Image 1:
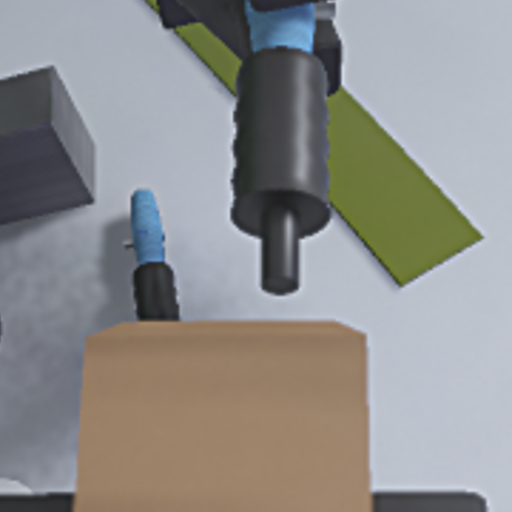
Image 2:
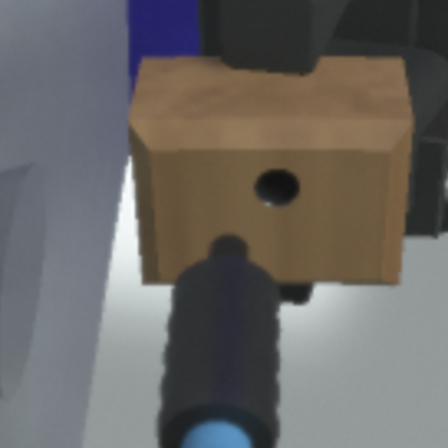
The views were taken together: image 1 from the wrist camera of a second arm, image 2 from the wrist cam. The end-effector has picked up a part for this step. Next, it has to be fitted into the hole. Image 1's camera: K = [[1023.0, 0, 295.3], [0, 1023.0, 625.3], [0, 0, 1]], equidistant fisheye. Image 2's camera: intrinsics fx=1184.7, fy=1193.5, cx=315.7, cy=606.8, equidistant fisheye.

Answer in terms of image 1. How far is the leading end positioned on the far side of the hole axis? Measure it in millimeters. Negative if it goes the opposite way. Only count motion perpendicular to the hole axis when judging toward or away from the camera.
4.2
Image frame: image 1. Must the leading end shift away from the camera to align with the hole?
No
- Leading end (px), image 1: [280, 286]
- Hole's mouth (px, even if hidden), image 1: [276, 377]
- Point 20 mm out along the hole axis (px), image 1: [278, 175]
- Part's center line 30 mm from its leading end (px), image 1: [282, 38]
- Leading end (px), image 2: [229, 249]
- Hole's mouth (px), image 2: [277, 188]
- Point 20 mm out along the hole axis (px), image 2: [275, 314]
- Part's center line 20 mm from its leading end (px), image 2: [219, 399]
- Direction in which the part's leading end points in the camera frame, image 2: [-0.02, -0.79, 0.62]
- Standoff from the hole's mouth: 10.7 mm
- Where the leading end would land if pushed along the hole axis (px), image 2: [233, 186]
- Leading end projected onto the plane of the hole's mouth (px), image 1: [279, 396]
